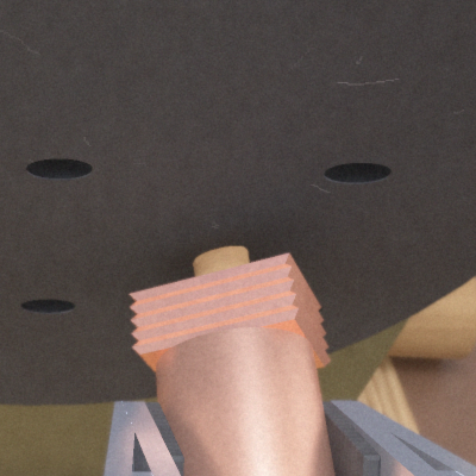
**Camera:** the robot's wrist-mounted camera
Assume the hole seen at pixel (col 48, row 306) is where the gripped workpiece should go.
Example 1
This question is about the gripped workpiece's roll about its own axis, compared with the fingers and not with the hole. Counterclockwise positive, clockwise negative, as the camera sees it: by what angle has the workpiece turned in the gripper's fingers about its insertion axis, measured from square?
29°
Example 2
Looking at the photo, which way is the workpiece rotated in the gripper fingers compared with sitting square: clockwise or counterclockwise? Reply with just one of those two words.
counterclockwise
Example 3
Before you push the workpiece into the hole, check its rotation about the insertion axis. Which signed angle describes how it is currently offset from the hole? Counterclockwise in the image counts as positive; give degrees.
+30°
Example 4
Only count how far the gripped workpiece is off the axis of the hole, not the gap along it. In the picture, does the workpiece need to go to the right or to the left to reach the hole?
It needs to go to the left.
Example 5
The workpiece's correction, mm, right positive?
-27.8 mm
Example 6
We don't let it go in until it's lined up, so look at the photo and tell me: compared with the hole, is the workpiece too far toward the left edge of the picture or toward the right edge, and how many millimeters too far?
Toward the right edge, 27.8 mm
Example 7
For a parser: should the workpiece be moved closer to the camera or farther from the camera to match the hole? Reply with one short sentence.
It should be moved farther from the camera.
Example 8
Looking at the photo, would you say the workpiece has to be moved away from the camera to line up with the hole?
Yes
